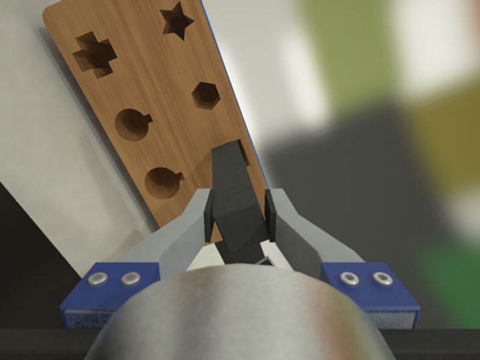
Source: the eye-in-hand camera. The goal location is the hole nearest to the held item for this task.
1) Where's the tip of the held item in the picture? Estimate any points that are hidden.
(228, 156)

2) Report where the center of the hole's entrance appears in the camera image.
(230, 158)

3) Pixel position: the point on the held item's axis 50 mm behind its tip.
(233, 181)

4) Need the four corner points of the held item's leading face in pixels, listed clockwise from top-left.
(213, 149), (236, 141), (243, 163), (221, 170)

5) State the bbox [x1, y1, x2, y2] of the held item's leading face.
[213, 141, 243, 170]

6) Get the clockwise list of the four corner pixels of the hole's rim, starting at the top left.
(211, 150), (239, 139), (249, 166), (222, 175)

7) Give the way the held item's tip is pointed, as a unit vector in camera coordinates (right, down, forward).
[-0.10, -0.37, 0.92]

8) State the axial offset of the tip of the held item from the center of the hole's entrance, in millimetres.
0.5 mm

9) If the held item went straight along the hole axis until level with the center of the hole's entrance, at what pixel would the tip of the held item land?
(228, 156)

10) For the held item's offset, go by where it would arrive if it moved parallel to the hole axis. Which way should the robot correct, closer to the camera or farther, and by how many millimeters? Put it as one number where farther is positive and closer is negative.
+1.7 mm

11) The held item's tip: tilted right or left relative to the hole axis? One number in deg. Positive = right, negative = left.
-2

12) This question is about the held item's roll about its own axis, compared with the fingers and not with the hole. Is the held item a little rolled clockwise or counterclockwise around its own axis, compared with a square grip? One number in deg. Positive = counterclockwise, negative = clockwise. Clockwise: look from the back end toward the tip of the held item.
19

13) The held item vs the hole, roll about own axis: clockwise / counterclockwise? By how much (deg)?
Clockwise, 1 degree
